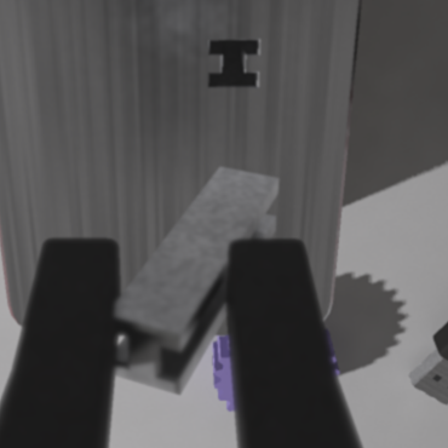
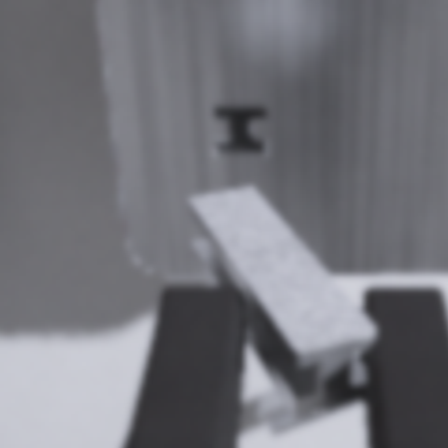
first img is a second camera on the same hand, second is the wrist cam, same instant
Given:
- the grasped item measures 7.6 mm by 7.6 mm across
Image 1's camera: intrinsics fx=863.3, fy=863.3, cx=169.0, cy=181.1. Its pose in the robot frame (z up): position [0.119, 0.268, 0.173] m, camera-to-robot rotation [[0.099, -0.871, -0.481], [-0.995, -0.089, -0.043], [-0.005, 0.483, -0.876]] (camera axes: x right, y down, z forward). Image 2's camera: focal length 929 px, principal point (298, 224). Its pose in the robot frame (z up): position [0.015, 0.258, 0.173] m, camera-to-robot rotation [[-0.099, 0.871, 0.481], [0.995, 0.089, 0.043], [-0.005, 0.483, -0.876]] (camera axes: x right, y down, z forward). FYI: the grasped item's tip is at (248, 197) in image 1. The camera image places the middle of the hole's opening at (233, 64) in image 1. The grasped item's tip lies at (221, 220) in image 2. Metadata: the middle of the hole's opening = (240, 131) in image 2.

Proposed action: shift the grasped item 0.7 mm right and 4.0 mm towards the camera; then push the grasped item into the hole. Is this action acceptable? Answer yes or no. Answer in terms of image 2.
No. That move goes the wrong way. Tilt the grasped item's back end 22 degrees left and 6 degrees away from the camera, pivoting on its tip. Shift the grasped item 0.7 mm right and 4.0 mm away from the camera. Then push it straight in.
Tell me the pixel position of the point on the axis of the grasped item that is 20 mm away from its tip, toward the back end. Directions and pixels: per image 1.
(189, 286)
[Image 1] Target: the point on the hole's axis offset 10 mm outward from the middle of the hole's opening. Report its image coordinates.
(237, 88)
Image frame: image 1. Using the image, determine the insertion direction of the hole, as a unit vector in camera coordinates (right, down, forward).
[0.01, -0.48, 0.88]
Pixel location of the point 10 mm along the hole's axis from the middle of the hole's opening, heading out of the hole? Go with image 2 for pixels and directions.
(236, 159)
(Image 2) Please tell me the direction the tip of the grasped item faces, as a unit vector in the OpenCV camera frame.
[-0.38, -0.42, 0.82]
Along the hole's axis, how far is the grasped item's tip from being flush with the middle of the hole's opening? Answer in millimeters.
35.4 mm
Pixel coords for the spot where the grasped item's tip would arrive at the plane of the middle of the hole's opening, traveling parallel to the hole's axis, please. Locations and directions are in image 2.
(239, 106)
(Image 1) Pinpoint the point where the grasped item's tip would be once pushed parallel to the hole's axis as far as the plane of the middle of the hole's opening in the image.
(232, 87)
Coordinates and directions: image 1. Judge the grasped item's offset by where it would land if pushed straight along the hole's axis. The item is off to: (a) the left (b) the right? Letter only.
a
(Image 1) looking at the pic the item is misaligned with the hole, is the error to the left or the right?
to the left
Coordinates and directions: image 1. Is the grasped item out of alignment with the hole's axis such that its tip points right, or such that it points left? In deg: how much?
23 degrees right
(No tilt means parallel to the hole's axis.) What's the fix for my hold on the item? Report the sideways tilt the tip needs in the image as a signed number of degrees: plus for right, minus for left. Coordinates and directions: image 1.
-23°
